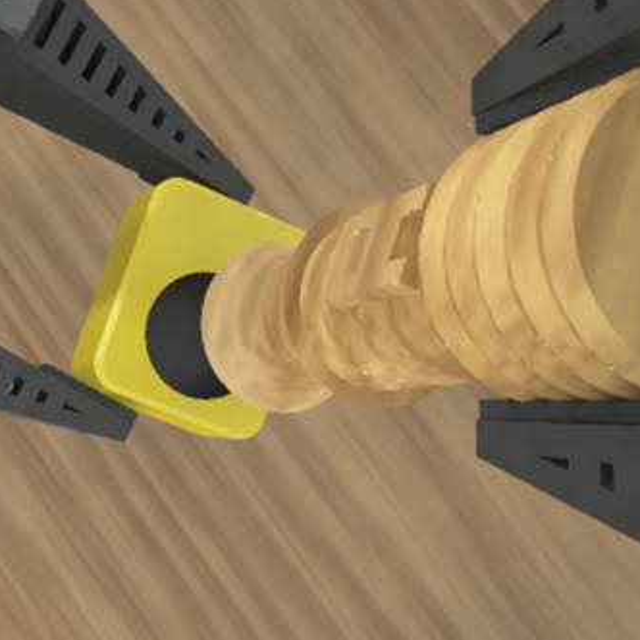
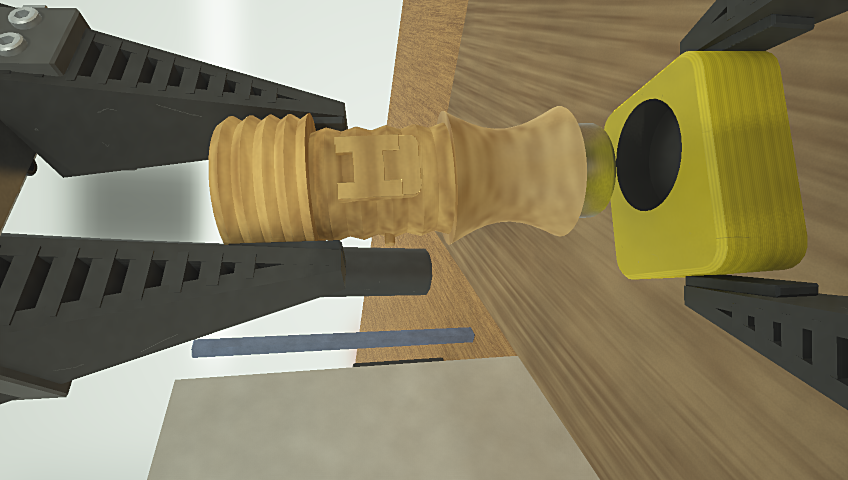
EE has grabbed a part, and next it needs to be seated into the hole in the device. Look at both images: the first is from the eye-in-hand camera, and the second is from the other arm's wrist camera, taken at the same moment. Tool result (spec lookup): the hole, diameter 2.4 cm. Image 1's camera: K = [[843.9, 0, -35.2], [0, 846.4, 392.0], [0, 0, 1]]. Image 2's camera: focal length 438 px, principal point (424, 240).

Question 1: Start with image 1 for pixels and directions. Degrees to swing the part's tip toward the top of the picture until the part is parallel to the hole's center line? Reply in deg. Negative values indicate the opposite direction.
+3
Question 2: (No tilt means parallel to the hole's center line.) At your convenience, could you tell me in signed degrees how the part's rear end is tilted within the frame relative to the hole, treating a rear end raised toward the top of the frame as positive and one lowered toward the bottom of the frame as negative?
+3°
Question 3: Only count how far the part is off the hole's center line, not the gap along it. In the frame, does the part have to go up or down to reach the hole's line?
It has to go up in the frame.
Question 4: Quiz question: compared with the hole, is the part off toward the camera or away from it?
Away from it
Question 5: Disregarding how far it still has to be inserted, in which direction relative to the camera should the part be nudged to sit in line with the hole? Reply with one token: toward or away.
toward
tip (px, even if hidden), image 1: (256, 332)
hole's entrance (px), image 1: (205, 335)
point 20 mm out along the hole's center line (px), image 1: (259, 327)
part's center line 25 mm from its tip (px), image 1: (341, 312)
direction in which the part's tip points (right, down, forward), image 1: [-0.16, 0.05, 0.99]
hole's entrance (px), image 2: (644, 156)
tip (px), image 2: (591, 170)
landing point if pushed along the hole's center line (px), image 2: (634, 169)
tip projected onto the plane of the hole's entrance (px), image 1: (229, 336)
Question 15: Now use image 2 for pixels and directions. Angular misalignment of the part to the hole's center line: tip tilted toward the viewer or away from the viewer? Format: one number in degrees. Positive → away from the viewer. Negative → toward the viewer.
+2
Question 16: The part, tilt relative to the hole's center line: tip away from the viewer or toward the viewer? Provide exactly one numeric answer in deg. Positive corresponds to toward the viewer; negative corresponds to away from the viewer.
-2
